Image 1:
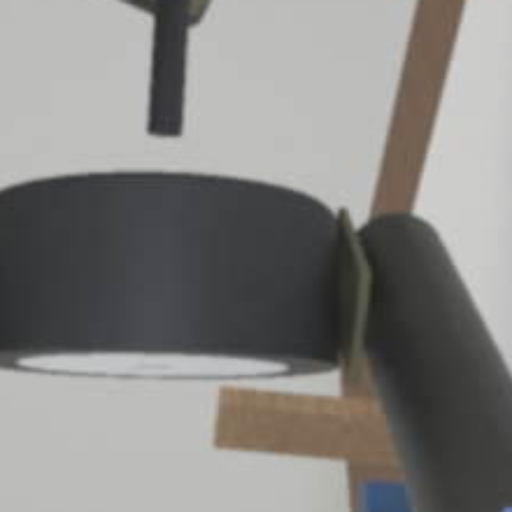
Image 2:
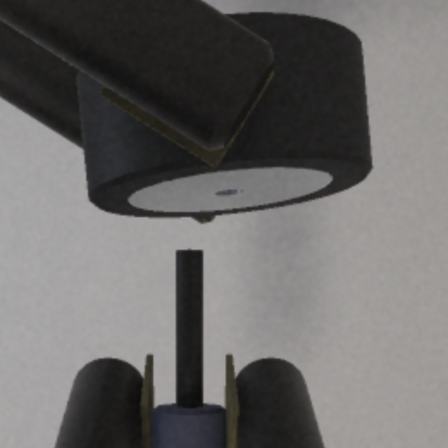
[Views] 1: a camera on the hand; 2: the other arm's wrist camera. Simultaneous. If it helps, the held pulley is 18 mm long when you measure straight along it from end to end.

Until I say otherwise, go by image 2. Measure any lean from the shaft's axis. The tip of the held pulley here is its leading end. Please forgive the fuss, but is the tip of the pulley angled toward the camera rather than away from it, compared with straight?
Yes

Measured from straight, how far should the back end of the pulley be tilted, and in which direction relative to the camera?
2°, toward the camera

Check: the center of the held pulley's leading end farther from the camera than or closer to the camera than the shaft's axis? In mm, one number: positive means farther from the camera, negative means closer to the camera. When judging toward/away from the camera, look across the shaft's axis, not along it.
0

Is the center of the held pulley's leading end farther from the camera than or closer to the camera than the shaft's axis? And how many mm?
0 mm

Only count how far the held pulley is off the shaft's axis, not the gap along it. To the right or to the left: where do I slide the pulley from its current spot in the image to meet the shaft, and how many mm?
To the left, 6 mm
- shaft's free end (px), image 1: [164, 133]
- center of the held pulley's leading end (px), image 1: [156, 214]
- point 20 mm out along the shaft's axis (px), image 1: [154, 308]
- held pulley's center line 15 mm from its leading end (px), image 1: [153, 340]
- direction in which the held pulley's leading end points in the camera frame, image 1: [0.02, -0.98, 0.22]
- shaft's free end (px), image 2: [189, 250]
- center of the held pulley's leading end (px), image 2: [229, 192]
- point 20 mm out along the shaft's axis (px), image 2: [189, 116]
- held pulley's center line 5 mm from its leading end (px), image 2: [226, 159]
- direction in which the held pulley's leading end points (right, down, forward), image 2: [0.10, 0.99, 0.04]
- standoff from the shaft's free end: 9 mm
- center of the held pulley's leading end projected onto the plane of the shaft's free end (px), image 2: [229, 250]
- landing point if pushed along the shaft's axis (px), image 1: [160, 143]

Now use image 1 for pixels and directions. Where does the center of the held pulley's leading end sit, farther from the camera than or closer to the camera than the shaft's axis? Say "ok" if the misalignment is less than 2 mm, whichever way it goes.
farther
